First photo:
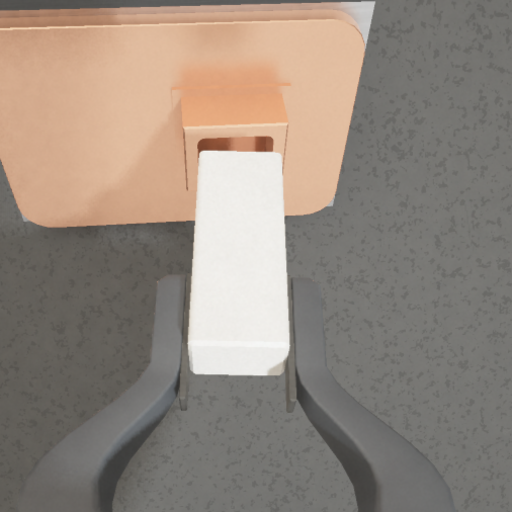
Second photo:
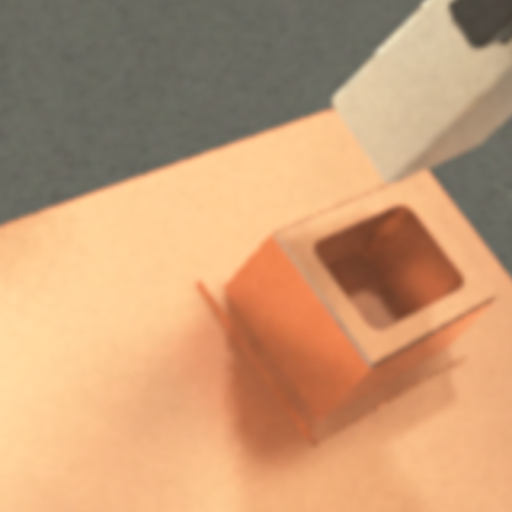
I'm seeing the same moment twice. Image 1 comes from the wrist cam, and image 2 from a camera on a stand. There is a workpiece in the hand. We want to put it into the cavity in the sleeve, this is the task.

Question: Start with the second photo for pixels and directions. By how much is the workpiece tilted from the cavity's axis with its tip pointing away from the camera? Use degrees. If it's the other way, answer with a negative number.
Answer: 7

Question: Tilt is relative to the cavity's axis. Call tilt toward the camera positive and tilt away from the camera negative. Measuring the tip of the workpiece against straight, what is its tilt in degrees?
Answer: -7°

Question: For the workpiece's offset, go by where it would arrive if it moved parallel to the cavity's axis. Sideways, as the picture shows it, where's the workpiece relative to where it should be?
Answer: Too far left

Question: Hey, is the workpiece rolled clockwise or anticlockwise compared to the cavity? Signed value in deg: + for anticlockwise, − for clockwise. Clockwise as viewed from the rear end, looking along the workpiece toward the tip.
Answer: 0

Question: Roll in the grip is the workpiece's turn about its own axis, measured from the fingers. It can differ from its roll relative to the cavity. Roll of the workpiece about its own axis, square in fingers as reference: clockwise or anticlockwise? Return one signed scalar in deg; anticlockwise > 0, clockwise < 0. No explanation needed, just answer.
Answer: 0

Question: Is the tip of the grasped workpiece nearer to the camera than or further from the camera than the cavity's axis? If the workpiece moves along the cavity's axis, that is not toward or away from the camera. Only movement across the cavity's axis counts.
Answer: Further

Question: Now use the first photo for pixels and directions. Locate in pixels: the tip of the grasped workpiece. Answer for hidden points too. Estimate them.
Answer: (239, 170)

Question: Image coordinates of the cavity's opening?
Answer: (235, 159)

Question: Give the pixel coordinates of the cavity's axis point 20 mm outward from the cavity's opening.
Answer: (243, 220)

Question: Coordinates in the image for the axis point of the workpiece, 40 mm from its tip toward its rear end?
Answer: (238, 341)

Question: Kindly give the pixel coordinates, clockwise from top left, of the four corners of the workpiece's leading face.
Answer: (202, 150), (278, 152), (274, 189), (203, 187)

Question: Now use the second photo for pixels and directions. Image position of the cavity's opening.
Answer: (391, 265)

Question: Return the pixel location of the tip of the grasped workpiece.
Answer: (406, 123)

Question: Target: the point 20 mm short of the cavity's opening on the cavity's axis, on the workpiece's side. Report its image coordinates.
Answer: (485, 165)

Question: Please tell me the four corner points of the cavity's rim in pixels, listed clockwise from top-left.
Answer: (307, 244), (406, 200), (469, 284), (374, 335)

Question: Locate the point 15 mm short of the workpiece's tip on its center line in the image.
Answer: (476, 55)

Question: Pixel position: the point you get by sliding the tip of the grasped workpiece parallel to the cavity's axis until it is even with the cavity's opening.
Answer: (337, 200)

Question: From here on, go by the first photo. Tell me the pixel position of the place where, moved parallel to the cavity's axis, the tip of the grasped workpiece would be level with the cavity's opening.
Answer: (233, 124)

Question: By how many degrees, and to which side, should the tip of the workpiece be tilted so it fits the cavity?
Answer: 6° to the left

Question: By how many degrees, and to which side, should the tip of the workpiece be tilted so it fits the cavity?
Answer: 6° to the left
